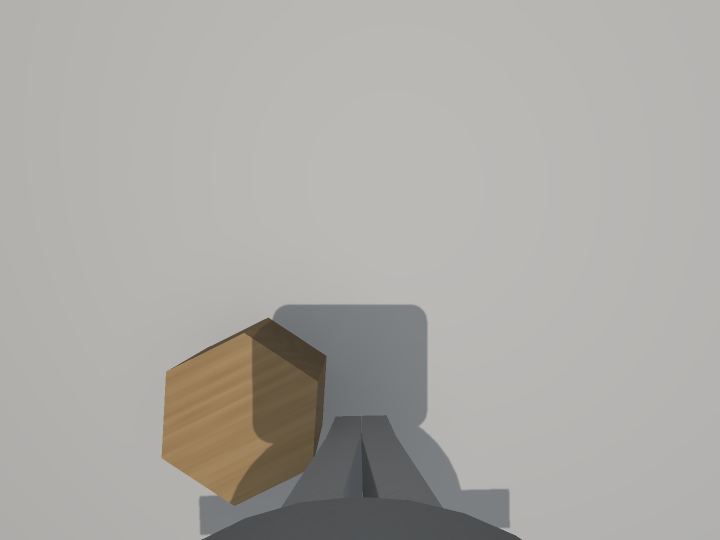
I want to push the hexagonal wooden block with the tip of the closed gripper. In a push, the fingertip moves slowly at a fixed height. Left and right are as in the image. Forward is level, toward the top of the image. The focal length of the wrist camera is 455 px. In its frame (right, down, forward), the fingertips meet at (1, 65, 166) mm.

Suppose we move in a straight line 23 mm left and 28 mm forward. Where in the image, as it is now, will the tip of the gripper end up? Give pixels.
(299, 371)

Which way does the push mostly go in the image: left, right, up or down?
up

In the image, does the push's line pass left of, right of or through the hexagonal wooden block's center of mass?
Right of it

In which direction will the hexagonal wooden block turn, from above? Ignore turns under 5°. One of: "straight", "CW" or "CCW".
CCW
